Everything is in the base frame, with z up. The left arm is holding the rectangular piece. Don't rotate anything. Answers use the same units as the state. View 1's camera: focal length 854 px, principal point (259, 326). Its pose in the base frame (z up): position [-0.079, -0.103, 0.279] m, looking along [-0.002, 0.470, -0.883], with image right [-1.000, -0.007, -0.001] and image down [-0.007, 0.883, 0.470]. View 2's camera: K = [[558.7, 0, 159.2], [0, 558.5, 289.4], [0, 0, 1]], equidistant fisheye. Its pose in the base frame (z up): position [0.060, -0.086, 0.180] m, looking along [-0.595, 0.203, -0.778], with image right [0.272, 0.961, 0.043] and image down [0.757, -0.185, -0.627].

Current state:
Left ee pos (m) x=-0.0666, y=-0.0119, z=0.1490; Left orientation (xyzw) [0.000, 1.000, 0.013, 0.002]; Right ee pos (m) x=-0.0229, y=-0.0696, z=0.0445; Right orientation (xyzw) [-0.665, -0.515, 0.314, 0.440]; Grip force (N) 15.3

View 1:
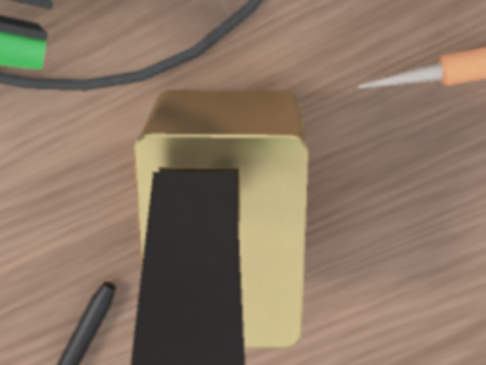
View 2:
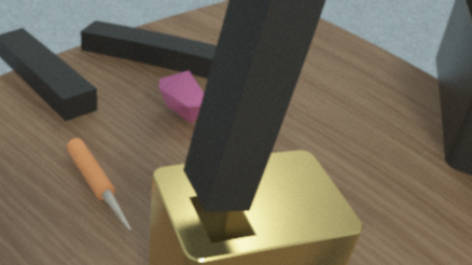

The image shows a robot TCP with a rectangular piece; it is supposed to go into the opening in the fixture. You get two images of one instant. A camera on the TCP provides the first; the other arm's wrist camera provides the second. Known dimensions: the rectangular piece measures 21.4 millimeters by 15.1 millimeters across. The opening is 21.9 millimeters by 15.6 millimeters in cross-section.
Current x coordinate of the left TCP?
-0.0666 m
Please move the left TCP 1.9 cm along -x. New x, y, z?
x=-0.0856, y=-0.0119, z=0.1490
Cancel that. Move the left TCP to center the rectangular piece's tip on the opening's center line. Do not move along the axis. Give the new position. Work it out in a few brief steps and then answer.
Now at x=-0.0666, y=-0.0119, z=0.1490
Move by x=-0.0002, y=0.0039, z=0.0000
x: -0.0666 - 0.0002 = -0.0668
y: -0.0119 + 0.0039 = -0.0080
z: 0.1490 + 0.0000 = 0.1490
So: x=-0.0668, y=-0.0080, z=0.1490
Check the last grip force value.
15.3 N
